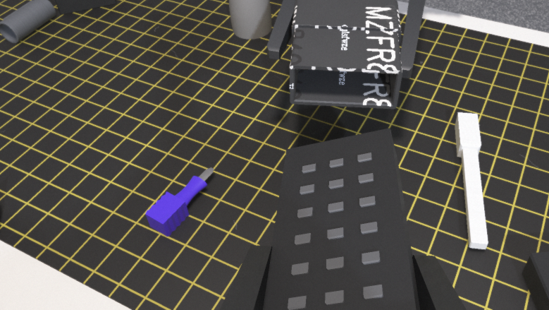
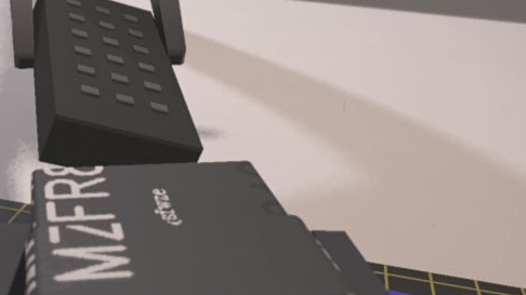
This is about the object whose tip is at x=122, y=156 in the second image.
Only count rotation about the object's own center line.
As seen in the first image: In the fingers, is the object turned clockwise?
no
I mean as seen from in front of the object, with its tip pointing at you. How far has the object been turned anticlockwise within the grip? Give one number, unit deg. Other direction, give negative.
-17
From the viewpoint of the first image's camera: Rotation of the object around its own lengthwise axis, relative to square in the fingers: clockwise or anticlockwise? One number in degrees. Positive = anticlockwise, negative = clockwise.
17
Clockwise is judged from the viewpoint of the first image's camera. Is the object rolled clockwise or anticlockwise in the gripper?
anticlockwise
